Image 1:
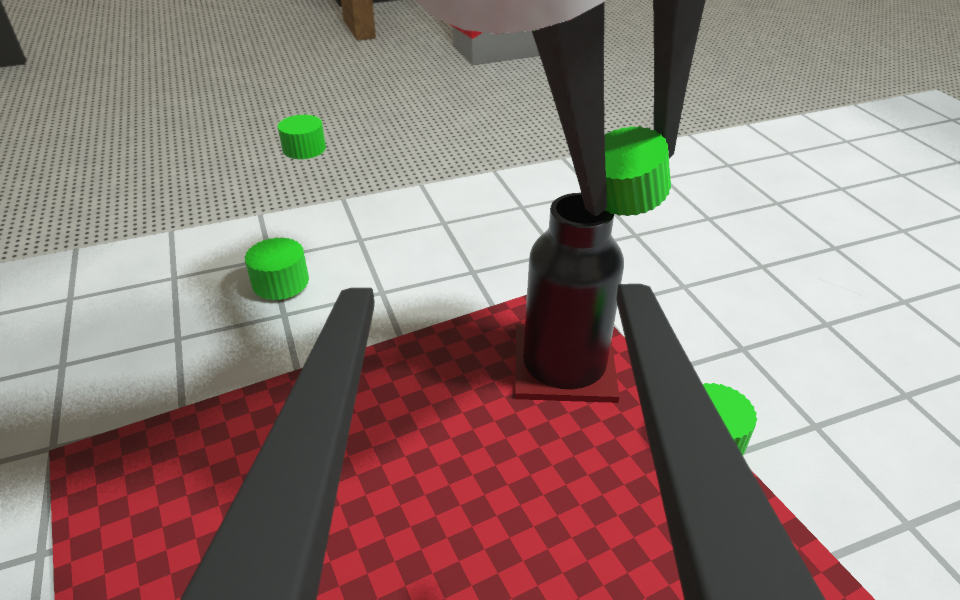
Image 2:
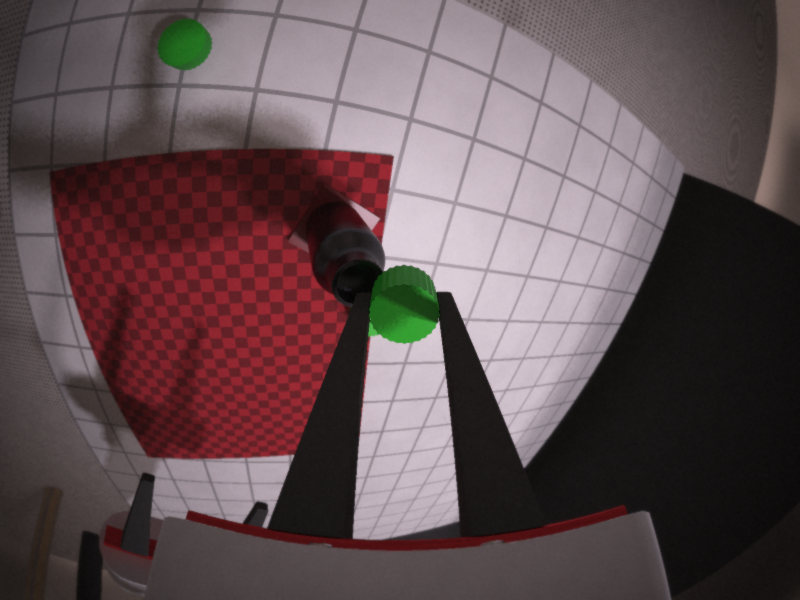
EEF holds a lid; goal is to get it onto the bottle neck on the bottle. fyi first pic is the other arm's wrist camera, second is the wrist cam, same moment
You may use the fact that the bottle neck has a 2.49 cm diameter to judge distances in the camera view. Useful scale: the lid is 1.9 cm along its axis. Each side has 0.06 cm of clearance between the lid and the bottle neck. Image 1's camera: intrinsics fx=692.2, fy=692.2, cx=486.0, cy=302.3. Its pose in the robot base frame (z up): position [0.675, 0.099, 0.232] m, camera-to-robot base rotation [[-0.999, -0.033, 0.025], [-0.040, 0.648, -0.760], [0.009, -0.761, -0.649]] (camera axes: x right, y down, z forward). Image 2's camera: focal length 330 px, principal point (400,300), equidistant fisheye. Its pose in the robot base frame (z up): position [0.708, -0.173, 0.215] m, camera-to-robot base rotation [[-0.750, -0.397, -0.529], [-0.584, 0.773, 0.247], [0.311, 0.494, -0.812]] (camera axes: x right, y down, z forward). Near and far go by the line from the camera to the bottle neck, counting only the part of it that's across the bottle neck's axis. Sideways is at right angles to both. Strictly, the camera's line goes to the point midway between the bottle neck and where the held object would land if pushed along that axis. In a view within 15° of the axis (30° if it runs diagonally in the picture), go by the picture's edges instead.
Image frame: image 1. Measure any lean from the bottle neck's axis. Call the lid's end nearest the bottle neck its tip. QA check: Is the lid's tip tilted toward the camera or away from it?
The tip is tilted 13° away from the camera.
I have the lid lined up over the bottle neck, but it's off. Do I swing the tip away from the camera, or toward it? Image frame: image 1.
Toward the camera.
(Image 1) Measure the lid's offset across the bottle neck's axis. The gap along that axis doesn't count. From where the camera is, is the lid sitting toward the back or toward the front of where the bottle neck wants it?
back
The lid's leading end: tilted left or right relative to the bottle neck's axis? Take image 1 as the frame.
Right
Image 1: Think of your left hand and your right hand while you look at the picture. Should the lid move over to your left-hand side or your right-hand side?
It should move over to the left-hand side.
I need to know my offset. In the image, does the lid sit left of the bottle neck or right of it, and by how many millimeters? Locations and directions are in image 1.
Right of it, 18 mm
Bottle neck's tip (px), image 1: (582,208)
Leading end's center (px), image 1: (632,189)
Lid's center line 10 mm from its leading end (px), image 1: (629,169)
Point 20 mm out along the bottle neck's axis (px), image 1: (587,162)
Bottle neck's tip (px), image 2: (358,284)
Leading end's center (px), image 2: (404,293)
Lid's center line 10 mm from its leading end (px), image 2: (404,304)
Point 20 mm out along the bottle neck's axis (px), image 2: (369,307)
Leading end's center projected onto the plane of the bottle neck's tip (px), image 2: (400,288)
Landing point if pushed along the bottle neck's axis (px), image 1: (630,199)
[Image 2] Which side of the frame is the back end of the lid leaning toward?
Left
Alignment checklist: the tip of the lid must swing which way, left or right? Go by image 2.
left
